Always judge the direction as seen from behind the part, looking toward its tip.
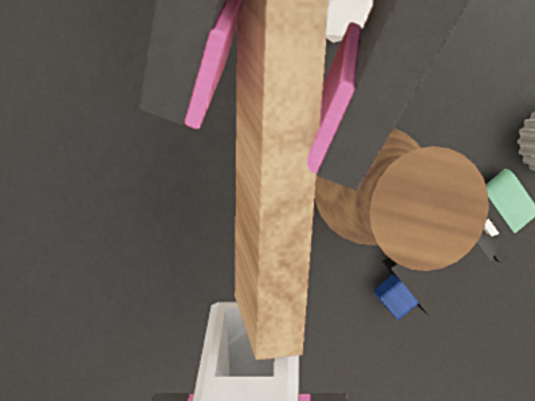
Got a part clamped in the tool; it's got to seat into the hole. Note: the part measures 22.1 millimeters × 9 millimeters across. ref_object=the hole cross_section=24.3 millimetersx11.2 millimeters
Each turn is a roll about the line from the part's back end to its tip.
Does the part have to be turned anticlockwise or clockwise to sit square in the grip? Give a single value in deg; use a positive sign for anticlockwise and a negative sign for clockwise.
-17
